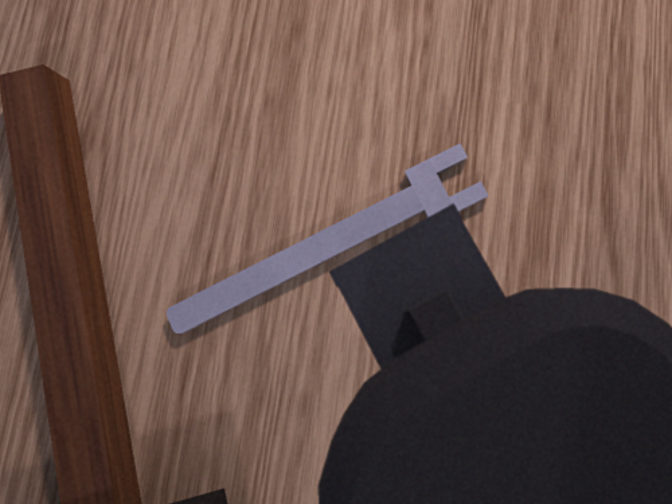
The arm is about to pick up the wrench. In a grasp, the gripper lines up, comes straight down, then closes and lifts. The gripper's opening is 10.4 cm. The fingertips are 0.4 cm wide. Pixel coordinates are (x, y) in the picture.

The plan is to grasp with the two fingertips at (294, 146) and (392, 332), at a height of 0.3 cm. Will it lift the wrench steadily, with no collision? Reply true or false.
true
